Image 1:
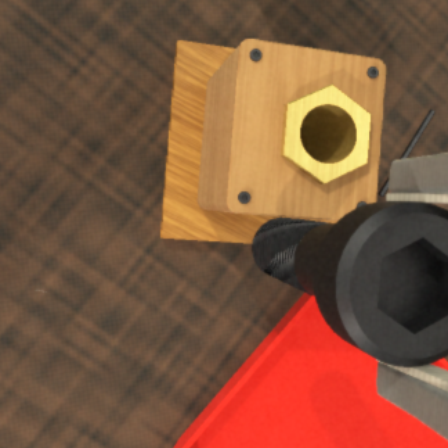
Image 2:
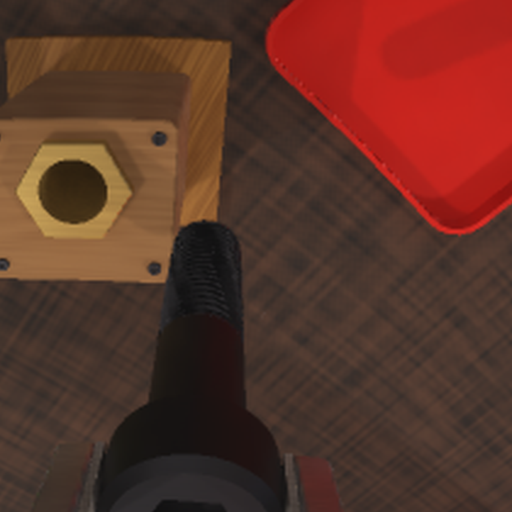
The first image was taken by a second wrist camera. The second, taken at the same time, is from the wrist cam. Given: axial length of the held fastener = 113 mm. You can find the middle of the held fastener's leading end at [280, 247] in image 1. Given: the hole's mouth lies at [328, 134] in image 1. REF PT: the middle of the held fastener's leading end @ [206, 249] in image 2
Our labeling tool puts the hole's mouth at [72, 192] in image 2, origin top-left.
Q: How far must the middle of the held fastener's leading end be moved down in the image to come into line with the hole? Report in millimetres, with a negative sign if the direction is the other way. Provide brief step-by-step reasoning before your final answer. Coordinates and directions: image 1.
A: Tip at [280, 247], hole at [328, 134]
Gap along the axis ≈ 4.5 mm
Pushed straight in, it lands at [277, 246]
Its miss has a component of 112.7 px down in the image
Scale that way ≈ 2.98 px/mm
Offset = 112.7 / 2.98 = 37.8 mm
=> -37.8
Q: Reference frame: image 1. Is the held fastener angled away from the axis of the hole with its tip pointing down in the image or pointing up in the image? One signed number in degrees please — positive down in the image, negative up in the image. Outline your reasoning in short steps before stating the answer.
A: Tip at [280, 247]
50 mm back along its center line: [323, 259]
If it were straight, that would be at [322, 259]
The difference has a component of 0.2 px up in the image
At about 3.79 px/mm, that's 0.2 / 3.79 = 0.1 mm
Its tail end leans asin(0.1 / 50) = 0° that way
=> 0
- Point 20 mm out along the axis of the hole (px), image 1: [346, 129]
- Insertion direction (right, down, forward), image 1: [-0.35, 0.00, 0.94]
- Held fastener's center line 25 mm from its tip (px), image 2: [204, 287]
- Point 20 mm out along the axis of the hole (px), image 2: [58, 216]
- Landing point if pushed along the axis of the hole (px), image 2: [206, 243]
